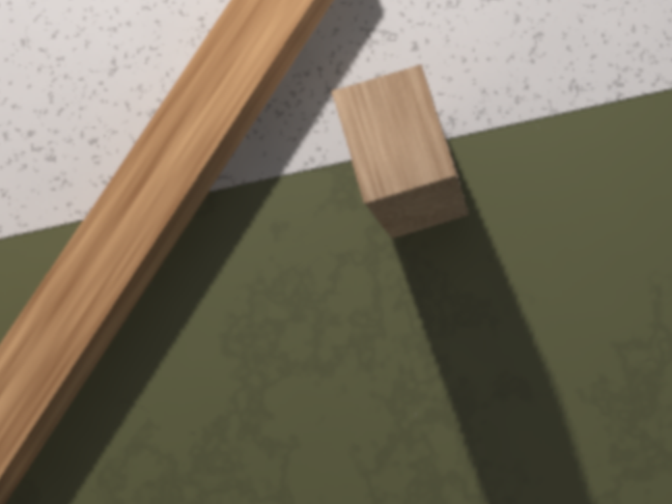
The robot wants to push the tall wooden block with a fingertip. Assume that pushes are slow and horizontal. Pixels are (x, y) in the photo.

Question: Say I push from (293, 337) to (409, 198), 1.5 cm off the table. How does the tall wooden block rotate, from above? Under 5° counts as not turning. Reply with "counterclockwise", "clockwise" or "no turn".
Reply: counterclockwise
